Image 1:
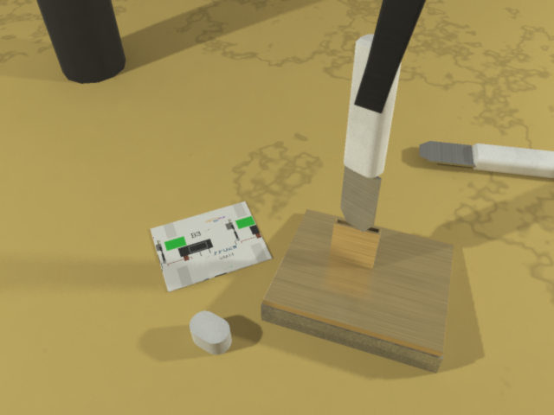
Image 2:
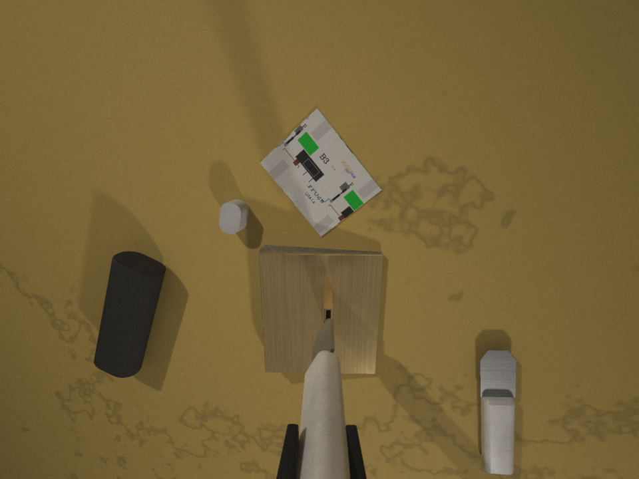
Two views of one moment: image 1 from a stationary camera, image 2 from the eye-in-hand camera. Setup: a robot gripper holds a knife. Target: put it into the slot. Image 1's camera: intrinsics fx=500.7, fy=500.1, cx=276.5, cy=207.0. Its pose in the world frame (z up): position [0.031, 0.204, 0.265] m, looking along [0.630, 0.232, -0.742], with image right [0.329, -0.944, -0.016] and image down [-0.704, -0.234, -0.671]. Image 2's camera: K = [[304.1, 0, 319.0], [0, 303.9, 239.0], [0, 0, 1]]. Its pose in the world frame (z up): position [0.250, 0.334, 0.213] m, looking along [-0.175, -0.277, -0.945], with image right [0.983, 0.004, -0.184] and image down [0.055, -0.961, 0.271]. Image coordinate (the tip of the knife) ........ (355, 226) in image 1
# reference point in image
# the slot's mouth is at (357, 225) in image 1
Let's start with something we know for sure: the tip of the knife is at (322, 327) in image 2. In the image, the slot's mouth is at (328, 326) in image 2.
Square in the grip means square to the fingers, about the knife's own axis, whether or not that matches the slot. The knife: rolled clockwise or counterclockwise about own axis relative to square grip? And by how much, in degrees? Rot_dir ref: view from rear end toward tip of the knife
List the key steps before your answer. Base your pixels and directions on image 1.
Across its tip, its midline runs from (347, 221) to (363, 232)
Square in the fingers, that would run from (344, 224) to (366, 229)
So it's rolled about 28° clockwise
=> clockwise, 28°
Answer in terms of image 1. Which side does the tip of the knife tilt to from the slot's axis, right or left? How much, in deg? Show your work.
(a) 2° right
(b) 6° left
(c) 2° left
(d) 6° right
Tip at (355, 226)
50 mm back along its center line: (365, 152)
If it were straight, that would be at (368, 153)
The difference has a component of 3.6 px left
At about 1.96 px/mm, that's 3.6 / 1.96 = 1.8 mm
Its rear end leans asin(1.8 / 50) = 2° that way, so its tip points right
=> a
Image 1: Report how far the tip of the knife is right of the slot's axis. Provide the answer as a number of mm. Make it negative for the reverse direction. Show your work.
Tip at (355, 226), slot at (357, 225)
Gap along the axis ≈ 2.0 mm
Pushed straight in, it lands at (354, 229)
Its miss has a component of 2.2 px left
Scale that way ≈ 1.74 px/mm
Offset = 2.2 / 1.74 = 1.3 mm
=> -1.3
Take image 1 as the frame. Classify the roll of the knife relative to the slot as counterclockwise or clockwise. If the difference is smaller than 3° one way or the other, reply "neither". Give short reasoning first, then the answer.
Across its tip, its midline runs from (347, 221) to (363, 232)
Matched to the slot, that would run from (344, 224) to (366, 229)
So it's rolled about 28° clockwise
=> clockwise
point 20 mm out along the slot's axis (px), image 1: (362, 198)
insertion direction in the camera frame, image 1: [-0.04, 0.78, 0.62]
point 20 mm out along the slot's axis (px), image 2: (328, 345)
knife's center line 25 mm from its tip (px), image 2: (322, 349)
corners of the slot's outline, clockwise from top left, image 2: (326, 309), (330, 309), (330, 343), (325, 343)
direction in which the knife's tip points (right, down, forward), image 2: [0.01, -0.24, 0.97]
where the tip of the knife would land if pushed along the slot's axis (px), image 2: (322, 325)
